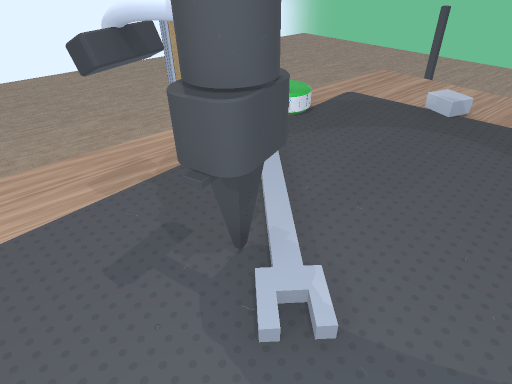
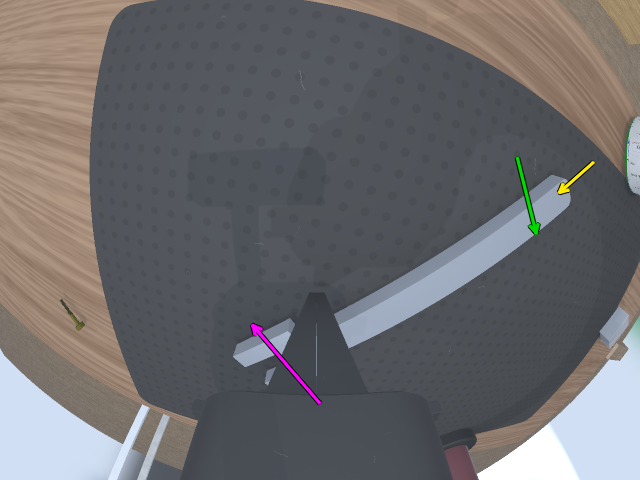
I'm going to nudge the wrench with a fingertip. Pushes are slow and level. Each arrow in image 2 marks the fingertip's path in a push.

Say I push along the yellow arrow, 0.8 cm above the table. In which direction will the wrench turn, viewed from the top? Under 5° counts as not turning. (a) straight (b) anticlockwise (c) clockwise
a
